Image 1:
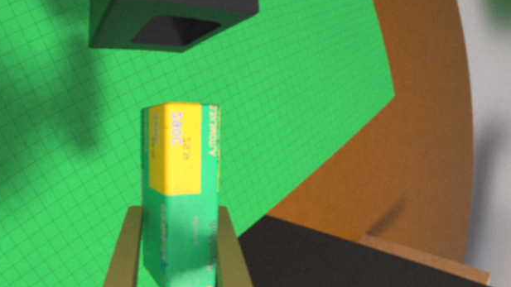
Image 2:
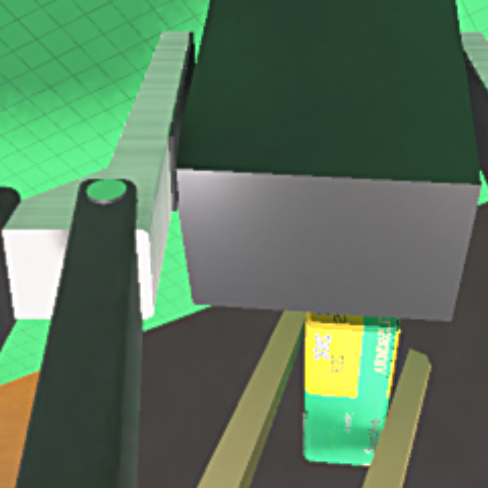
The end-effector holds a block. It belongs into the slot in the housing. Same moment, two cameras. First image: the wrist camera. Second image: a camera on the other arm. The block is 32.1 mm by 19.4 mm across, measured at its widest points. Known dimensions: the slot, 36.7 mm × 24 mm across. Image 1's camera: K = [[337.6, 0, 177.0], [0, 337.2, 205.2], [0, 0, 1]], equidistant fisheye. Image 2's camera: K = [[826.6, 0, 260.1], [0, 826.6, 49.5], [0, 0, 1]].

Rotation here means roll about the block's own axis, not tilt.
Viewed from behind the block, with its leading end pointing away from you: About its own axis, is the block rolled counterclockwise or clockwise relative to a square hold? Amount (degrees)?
21° clockwise
